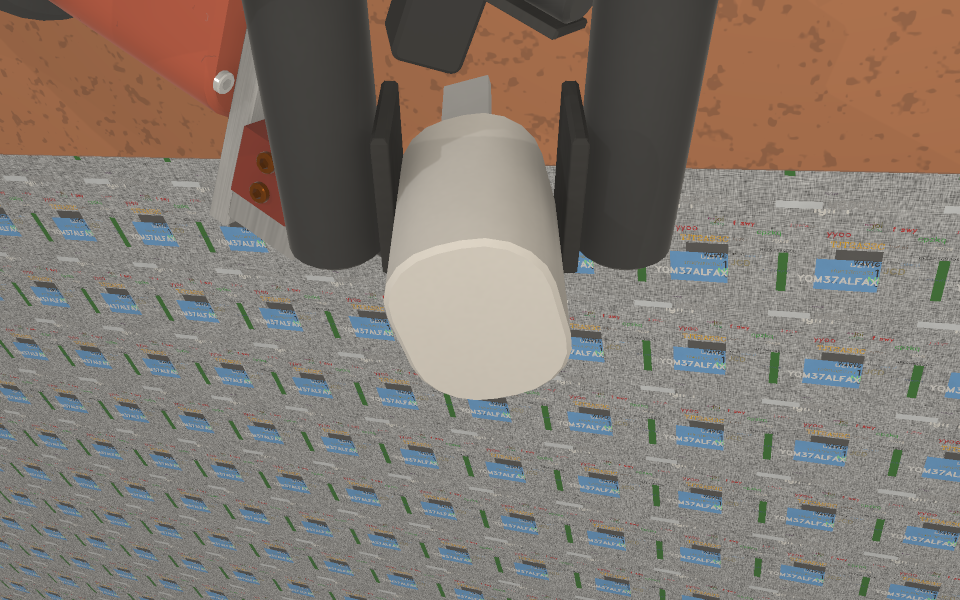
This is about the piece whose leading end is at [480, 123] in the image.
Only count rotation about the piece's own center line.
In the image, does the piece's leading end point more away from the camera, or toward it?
away
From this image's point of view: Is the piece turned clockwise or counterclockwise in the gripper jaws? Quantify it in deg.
16 deg counterclockwise
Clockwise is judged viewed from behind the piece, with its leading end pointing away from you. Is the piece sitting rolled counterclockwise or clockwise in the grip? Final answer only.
counterclockwise
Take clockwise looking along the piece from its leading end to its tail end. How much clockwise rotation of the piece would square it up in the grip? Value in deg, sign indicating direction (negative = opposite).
-16
